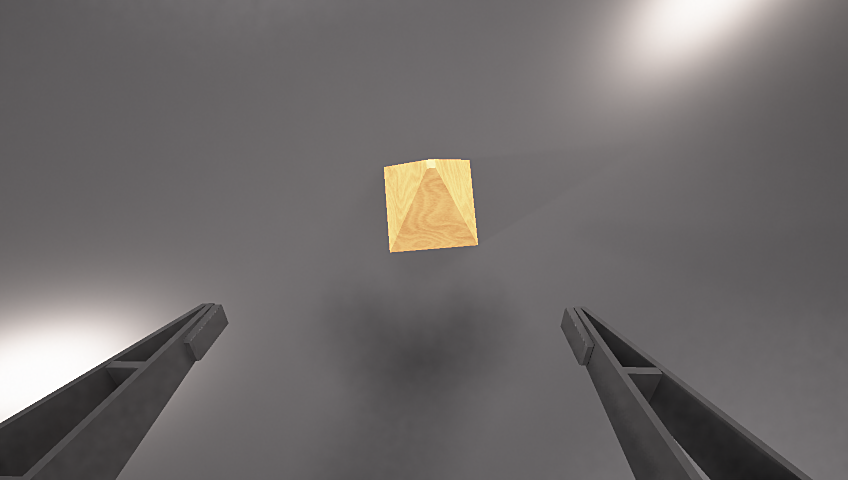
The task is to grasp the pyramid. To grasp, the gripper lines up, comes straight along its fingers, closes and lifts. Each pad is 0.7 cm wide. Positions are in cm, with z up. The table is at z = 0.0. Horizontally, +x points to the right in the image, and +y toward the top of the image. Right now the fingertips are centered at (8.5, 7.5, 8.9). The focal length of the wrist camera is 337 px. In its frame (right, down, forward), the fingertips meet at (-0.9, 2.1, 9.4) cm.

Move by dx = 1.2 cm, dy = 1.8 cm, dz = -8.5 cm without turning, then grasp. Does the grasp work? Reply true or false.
false

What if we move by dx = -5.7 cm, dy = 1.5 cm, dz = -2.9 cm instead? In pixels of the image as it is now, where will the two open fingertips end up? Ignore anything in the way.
(124, 265) and (375, 267)

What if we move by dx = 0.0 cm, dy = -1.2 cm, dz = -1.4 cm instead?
(249, 347) and (546, 351)

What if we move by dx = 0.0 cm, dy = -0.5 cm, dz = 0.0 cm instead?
(224, 332) and (563, 336)

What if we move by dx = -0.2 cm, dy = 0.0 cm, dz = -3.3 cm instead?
(274, 304) and (523, 306)

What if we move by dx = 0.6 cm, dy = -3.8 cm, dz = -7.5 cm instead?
(324, 376) and (516, 378)

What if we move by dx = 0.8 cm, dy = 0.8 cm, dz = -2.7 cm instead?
(294, 284) and (555, 286)

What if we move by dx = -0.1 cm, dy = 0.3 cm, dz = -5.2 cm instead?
(294, 294) and (511, 296)
